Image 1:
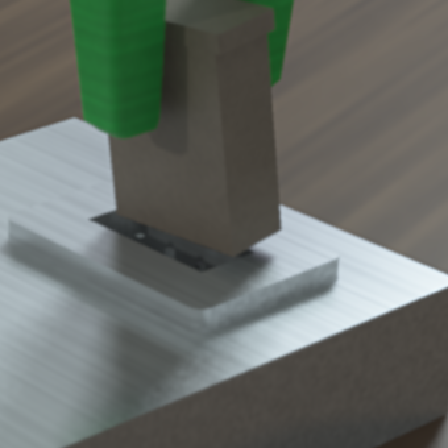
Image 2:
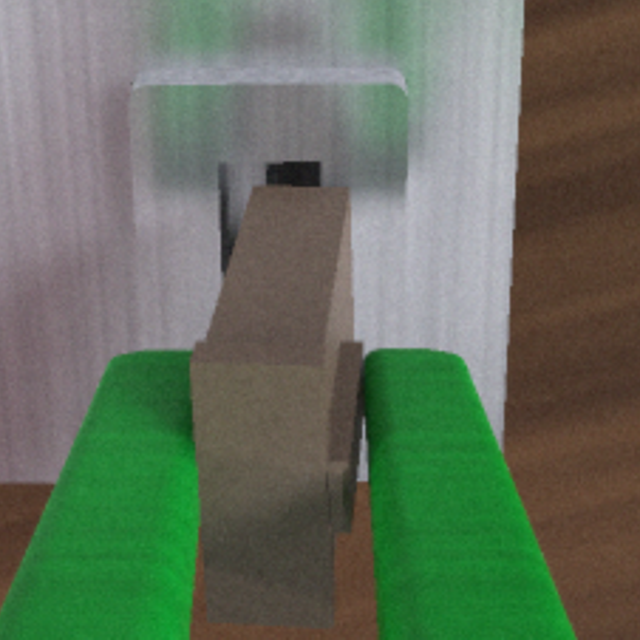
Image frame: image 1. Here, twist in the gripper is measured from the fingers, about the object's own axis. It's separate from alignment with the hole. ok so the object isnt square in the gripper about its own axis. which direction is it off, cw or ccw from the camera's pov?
ccw

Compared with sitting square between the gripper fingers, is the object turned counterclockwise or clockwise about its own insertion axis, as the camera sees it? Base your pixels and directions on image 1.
Counterclockwise

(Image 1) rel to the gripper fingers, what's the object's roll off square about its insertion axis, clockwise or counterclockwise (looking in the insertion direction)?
counterclockwise

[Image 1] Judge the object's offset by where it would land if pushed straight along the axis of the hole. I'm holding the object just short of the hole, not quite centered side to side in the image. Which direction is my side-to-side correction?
Leftward.

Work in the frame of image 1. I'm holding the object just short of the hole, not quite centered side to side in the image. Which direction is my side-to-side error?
Rightward.

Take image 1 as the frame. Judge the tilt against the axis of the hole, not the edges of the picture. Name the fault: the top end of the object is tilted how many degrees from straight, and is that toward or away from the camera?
2 degrees toward the camera

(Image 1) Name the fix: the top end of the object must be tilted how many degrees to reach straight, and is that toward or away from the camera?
2 degrees away from the camera

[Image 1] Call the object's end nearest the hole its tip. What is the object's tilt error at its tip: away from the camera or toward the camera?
The tip is off by 2° away from the camera.

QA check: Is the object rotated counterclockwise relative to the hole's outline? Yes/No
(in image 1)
Yes

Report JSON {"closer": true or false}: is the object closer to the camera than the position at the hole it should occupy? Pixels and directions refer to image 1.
{"closer": false}

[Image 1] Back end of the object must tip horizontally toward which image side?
Right

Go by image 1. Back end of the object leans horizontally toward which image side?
Left
